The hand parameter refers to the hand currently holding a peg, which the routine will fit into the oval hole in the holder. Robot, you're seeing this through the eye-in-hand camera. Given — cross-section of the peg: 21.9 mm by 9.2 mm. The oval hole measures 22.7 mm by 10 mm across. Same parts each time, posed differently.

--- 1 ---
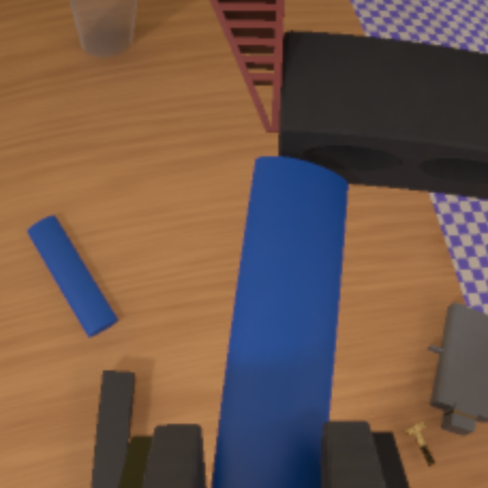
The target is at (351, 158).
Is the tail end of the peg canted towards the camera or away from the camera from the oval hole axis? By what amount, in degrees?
3° towards
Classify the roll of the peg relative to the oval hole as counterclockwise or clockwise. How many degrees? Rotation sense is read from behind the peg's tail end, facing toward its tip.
19° clockwise

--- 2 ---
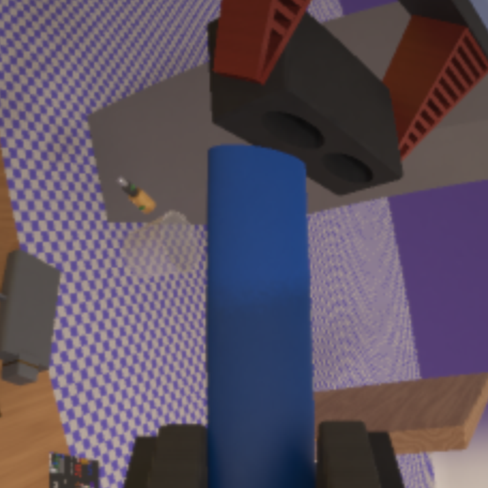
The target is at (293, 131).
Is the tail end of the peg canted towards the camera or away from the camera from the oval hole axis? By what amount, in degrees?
4° towards
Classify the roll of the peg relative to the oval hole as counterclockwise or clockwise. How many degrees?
31° counterclockwise

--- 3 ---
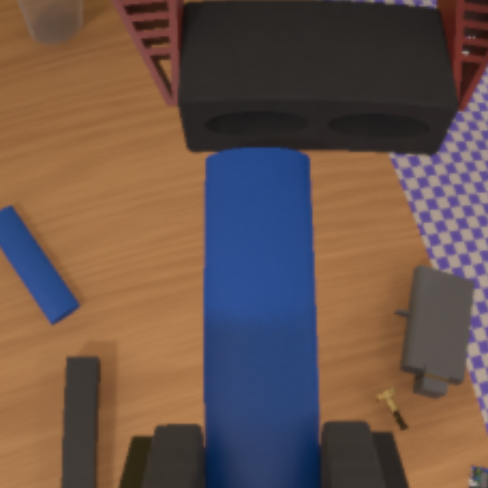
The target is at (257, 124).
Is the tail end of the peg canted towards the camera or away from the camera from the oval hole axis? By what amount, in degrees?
0°
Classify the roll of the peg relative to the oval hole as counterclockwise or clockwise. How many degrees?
0°

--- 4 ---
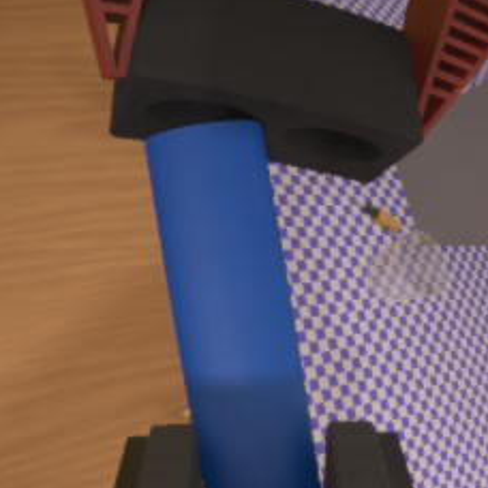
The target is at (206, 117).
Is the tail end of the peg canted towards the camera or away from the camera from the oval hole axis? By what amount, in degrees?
14° away
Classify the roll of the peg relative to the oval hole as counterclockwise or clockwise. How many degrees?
18° counterclockwise

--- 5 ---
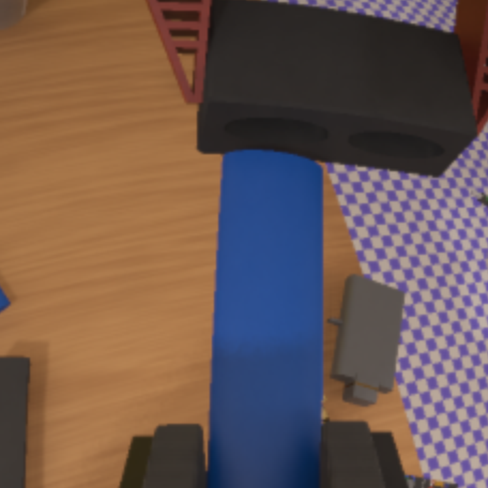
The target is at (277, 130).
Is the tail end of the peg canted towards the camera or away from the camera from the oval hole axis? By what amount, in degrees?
2° towards
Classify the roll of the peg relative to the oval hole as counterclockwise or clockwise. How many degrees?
2° clockwise

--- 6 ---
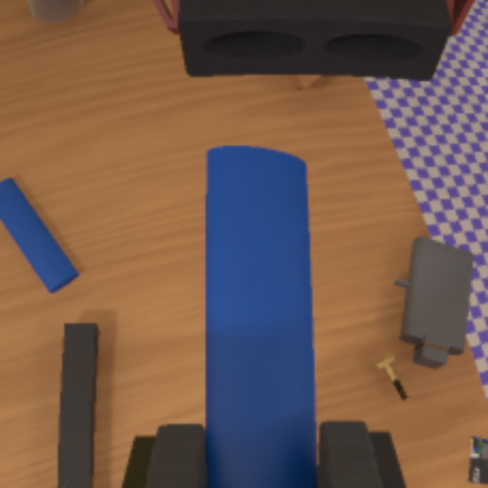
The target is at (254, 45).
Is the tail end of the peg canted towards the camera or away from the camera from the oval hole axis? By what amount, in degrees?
0°
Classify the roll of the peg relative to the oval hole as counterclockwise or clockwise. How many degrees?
19° clockwise

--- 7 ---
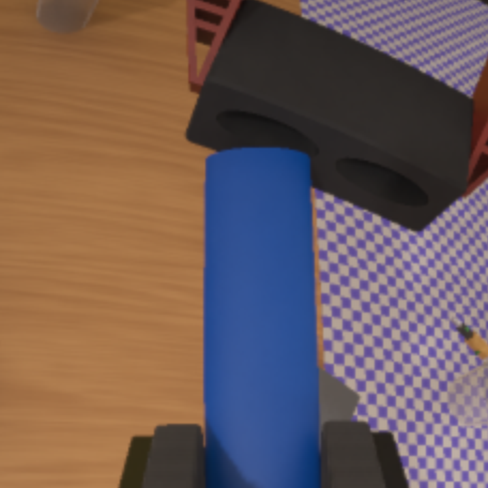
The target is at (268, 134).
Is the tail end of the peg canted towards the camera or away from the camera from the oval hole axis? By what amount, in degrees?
7° away
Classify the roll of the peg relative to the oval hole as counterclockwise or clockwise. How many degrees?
17° counterclockwise

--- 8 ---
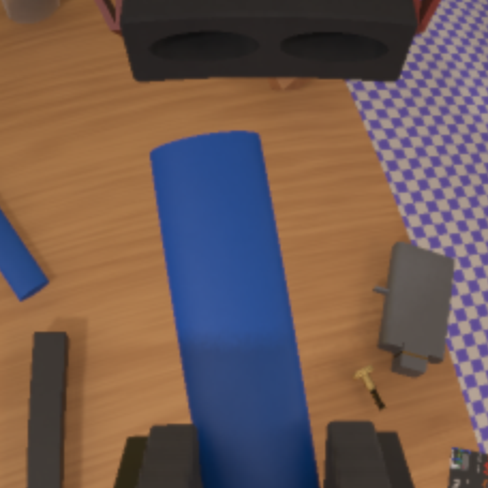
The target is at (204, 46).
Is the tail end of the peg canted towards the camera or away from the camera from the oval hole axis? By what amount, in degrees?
7° away
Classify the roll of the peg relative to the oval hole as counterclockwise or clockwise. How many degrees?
1° counterclockwise
